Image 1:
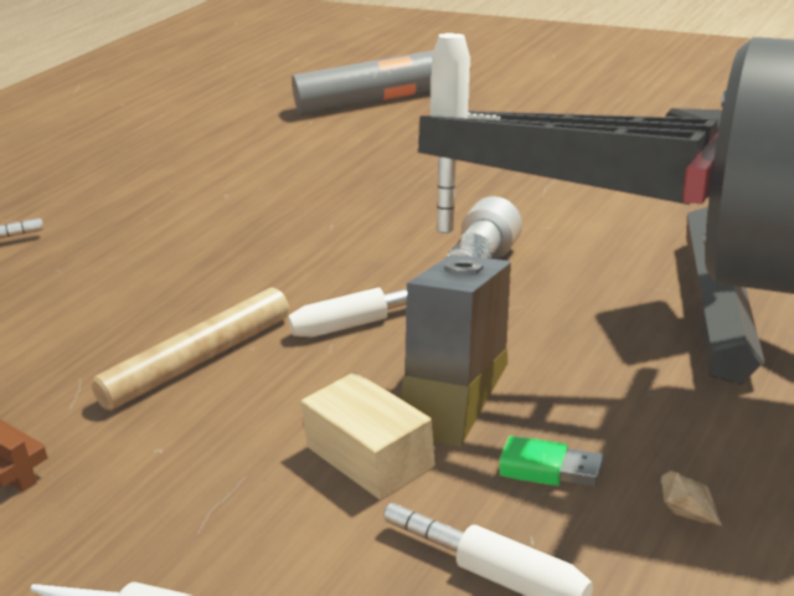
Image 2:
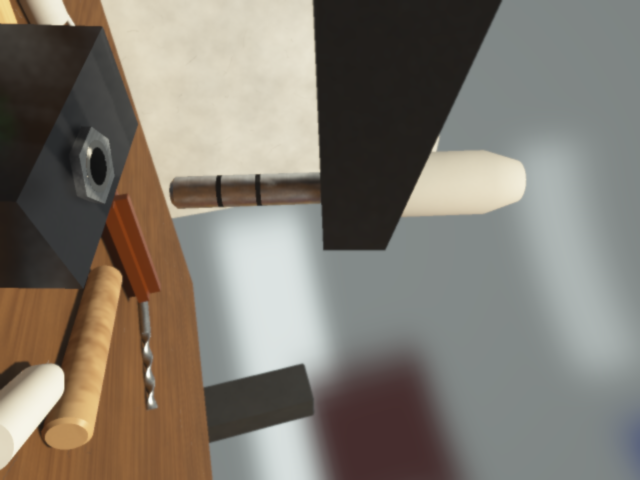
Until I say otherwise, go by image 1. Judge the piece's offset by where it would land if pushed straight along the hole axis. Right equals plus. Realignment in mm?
7.2 mm

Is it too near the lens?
No

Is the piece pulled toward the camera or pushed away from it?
pushed

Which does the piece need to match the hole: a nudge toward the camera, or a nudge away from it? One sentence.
It needs a nudge toward the camera.

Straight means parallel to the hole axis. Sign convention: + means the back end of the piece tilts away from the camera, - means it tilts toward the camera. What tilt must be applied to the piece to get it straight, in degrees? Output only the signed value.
+3

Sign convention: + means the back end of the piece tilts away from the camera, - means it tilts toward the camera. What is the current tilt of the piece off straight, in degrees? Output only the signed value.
-3

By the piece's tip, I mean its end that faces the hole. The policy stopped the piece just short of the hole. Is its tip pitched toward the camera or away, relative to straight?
Its tip is pitched away from the camera.
